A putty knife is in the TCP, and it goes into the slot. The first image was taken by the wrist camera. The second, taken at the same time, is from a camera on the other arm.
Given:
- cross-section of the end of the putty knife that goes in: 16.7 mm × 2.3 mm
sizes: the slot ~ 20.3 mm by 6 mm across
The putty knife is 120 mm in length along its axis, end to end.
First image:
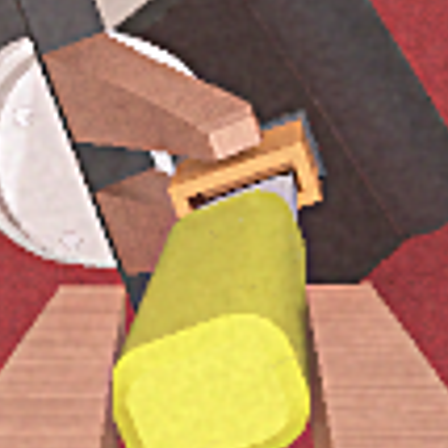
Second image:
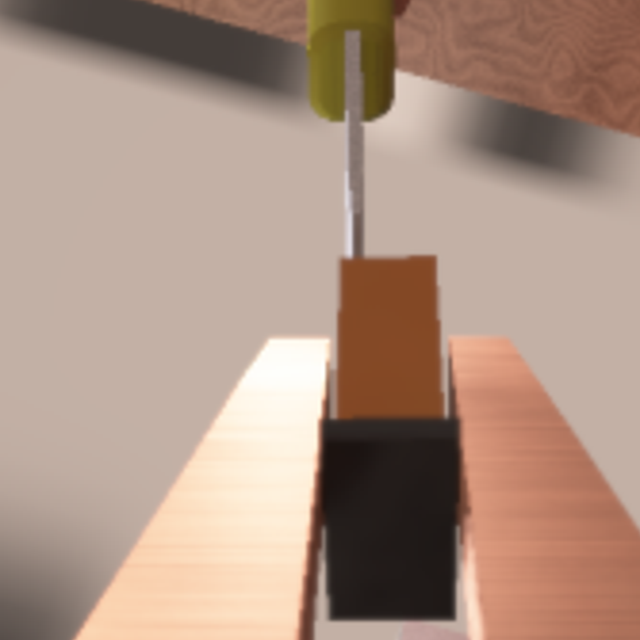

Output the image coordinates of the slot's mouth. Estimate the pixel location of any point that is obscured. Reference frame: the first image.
x=244, y=194
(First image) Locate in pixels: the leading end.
x=246, y=191
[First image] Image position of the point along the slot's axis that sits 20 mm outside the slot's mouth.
x=241, y=216
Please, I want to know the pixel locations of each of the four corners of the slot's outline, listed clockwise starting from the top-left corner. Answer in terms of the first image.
x=186, y=197, x=292, y=160, x=303, y=191, x=197, y=227
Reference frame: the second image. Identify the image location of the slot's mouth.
x=388, y=341
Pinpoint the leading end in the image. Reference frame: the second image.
x=356, y=248
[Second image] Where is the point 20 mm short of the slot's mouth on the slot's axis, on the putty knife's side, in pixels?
x=387, y=244
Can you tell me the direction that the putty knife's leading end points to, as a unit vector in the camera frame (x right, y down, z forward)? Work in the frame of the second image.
[0.02, 0.64, -0.77]
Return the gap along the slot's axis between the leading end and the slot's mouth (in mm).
22.8 mm
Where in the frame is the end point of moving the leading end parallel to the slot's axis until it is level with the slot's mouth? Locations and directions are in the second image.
x=354, y=357
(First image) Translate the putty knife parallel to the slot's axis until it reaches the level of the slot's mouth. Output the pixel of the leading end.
x=249, y=167
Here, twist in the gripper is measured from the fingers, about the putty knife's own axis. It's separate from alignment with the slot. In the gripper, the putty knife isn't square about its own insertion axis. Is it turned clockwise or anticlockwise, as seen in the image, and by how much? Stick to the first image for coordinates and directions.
anticlockwise, 21°
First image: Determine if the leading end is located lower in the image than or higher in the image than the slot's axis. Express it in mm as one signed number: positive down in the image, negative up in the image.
-4.8
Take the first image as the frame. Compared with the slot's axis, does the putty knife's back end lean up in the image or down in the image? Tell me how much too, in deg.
Up, 1 degree
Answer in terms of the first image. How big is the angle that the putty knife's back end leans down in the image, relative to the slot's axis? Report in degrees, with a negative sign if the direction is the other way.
-1
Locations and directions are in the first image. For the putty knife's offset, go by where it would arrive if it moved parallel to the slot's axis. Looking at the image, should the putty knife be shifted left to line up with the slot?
Yes
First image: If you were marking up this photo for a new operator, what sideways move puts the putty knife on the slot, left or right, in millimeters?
Left, 0.9 mm
